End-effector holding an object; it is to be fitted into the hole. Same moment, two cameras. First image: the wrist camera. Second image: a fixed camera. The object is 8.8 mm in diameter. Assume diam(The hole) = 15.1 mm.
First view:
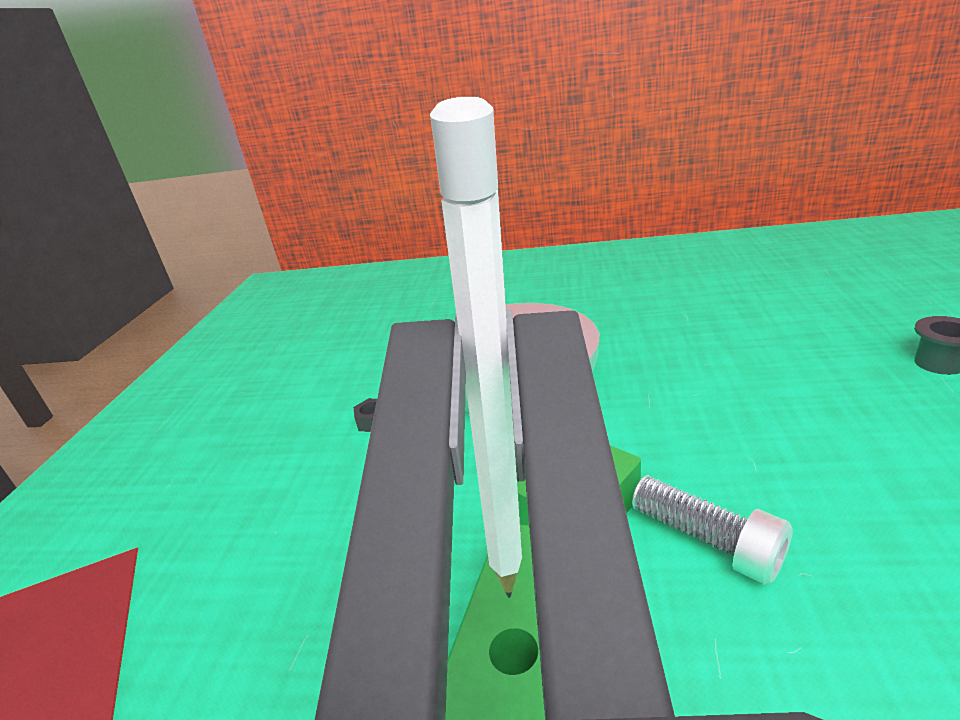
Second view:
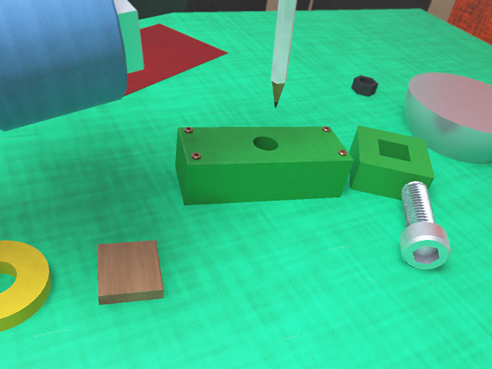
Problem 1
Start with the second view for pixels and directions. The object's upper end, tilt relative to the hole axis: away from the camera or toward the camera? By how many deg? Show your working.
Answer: Bottom at (275, 107)
50 mm back along its center line: (285, 20)
If it were straight, that would be at (294, 16)
The difference has a component of 4.4 px toward the camera
At about 0.66 px/mm, that's 4.4 / 0.66 = 6.7 mm
Its upper end leans asin(6.7 / 50) = 8° that way, so its bottom points away from the camera
Answer: toward, 8°
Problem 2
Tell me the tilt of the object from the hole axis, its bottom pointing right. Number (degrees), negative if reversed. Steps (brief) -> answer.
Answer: Bottom at (275, 107)
50 mm back along its center line: (285, 20)
If it were straight, that would be at (294, 16)
The difference has a component of 8.3 px left
At about 2.07 px/mm, that's 8.3 / 2.07 = 4.0 mm
Its upper end leans asin(4.0 / 50) = 5° that way, so its bottom points right
Answer: 5
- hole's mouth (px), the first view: (513, 650)
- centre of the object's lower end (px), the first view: (509, 596)
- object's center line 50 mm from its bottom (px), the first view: (498, 483)
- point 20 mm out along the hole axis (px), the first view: (506, 608)
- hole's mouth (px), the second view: (265, 143)
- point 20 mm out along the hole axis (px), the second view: (271, 113)
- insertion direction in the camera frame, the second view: [-0.15, 0.77, 0.63]
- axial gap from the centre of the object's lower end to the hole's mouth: 24.6 mm
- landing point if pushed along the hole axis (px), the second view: (267, 144)
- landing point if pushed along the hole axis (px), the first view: (517, 648)
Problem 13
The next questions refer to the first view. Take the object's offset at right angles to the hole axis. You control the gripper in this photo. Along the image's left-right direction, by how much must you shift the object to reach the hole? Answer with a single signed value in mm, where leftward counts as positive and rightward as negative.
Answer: +1.3 mm
